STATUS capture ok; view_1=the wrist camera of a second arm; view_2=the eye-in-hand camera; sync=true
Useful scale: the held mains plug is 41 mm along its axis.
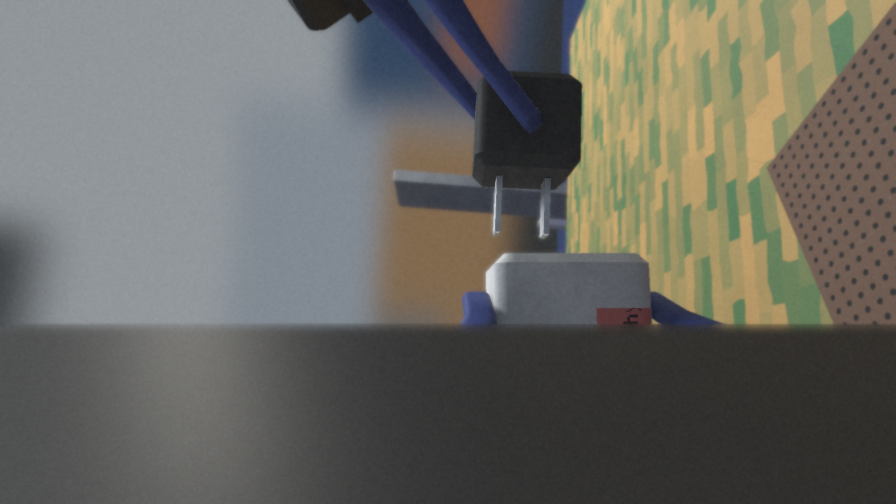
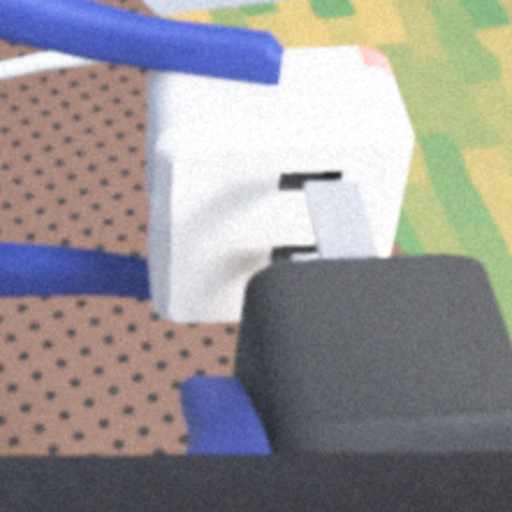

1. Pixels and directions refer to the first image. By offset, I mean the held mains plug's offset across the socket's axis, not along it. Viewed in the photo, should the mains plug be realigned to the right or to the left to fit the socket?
Right

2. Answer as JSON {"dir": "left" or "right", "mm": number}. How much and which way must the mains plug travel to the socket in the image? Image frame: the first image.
{"dir": "right", "mm": 5.7}

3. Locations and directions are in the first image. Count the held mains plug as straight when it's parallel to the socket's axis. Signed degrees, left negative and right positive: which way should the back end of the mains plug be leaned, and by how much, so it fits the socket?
-3°

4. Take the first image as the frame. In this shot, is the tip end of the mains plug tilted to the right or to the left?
It's tilted to the left.
